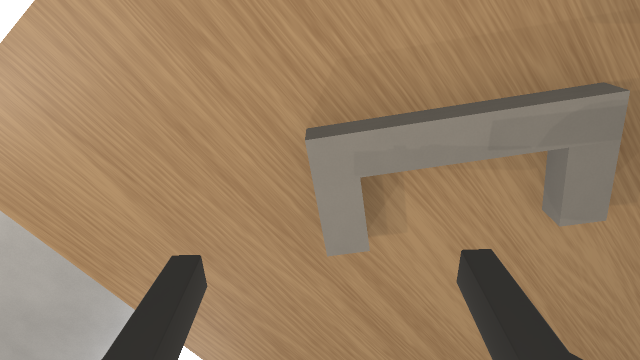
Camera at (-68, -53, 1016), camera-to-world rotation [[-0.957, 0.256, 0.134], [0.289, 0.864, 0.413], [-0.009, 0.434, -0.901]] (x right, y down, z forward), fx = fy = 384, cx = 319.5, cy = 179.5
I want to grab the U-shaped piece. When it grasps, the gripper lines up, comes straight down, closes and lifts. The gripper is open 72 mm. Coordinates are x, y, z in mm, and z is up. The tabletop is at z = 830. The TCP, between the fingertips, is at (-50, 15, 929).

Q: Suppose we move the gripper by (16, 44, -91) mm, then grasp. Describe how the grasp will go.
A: It's held firmly, and lifts cleanly.

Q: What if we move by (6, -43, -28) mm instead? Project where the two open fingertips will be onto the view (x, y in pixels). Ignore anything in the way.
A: (154, 108) and (389, 102)

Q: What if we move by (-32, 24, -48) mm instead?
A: (333, 222) and (510, 218)
